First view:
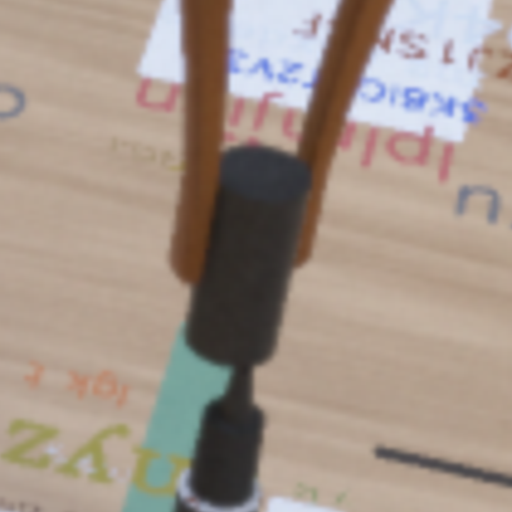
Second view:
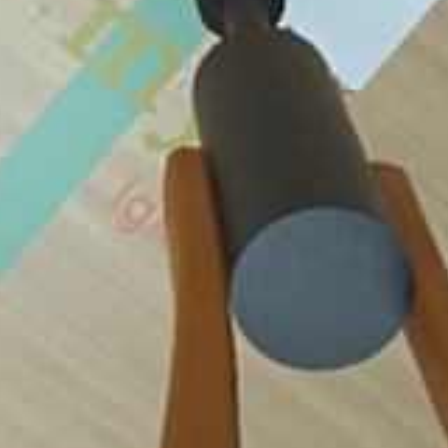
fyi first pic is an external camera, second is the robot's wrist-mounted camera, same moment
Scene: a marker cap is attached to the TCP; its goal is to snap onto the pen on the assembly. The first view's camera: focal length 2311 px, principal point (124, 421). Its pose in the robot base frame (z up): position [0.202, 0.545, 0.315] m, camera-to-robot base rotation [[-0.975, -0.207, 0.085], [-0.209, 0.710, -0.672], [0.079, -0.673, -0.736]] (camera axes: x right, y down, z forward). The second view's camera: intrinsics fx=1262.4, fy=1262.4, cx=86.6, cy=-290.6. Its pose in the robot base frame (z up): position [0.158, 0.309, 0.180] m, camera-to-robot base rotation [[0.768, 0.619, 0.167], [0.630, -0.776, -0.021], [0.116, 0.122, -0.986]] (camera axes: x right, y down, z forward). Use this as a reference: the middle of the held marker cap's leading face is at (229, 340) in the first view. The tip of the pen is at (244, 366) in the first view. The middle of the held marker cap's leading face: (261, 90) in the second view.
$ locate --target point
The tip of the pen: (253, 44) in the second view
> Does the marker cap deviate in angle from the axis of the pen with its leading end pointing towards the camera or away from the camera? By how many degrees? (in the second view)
1 degree away

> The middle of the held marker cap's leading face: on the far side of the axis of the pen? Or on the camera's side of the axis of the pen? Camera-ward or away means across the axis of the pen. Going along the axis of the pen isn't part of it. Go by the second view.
Far side
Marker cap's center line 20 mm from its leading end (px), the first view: (249, 238)
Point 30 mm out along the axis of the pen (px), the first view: (275, 208)
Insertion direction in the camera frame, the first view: [-0.12, 0.77, 0.62]
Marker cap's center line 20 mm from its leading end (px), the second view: (295, 201)
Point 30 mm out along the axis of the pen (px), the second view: (300, 221)
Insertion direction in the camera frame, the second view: [-0.01, -0.24, 0.97]
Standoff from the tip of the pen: 2.4 mm
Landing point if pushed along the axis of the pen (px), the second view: (258, 78)
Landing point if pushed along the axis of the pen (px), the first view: (227, 352)

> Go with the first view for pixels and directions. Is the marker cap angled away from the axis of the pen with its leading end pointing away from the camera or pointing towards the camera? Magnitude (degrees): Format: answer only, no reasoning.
2 degrees away
